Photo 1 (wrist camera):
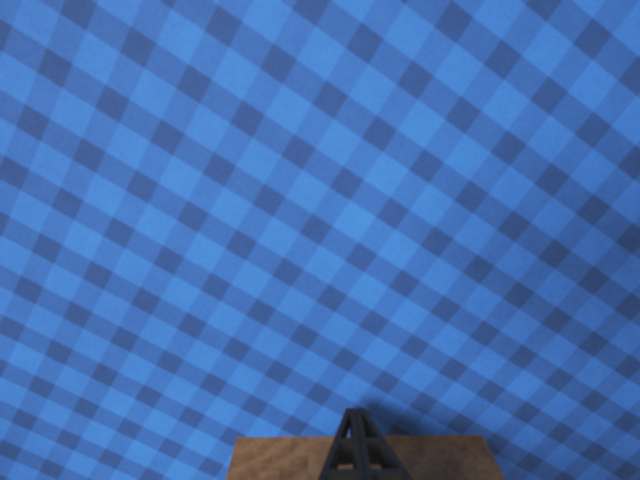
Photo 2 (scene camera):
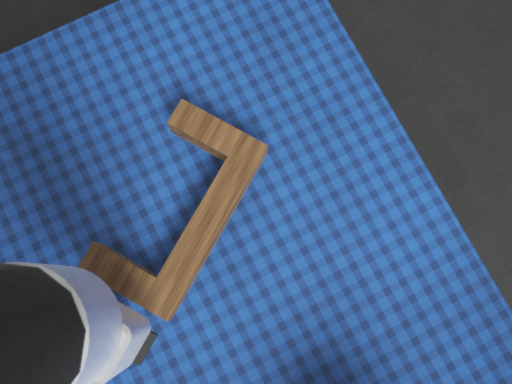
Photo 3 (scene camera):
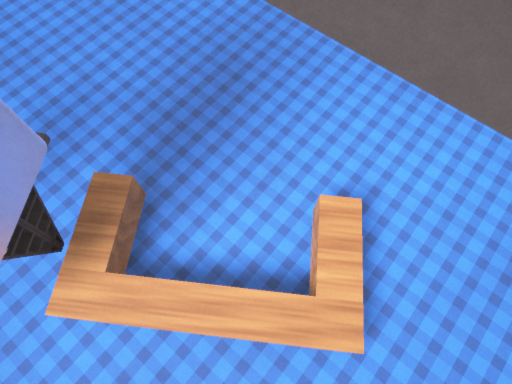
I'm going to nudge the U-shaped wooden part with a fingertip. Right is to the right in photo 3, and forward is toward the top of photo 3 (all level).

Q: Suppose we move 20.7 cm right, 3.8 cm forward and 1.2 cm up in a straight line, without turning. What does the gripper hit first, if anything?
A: The U-shaped wooden part
